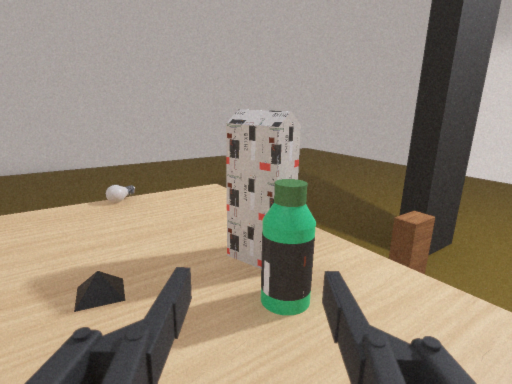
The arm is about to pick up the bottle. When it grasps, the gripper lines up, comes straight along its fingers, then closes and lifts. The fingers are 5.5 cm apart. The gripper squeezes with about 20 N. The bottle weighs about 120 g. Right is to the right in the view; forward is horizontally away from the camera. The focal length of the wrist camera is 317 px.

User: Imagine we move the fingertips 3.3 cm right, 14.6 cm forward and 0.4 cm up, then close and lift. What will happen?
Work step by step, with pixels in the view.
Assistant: Open fingertips: (262, 186) and (326, 187)
Their height above the table: 11.3 cm
Way in: clear.
The fingers overlap it by 1.2 cm from their tips.
Width at the pads: 2.7 cm
Once gripped, the pads press on it about 10° from head-on.
Weight: about 120 g
Center of mass: (287, 252)
The pads can hold that.
Answer: It's held firmly, and lifts cleanly.
